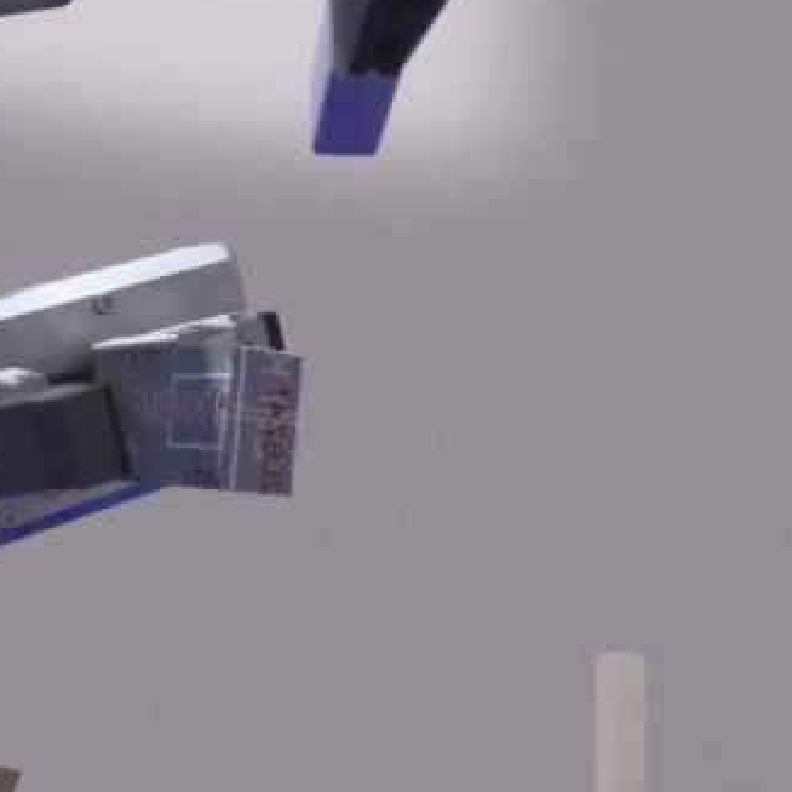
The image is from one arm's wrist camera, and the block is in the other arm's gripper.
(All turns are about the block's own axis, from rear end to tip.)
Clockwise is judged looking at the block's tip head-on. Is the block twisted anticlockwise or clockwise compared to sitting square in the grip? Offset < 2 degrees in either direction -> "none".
Clockwise
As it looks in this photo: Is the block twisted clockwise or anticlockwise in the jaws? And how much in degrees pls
22 degrees clockwise
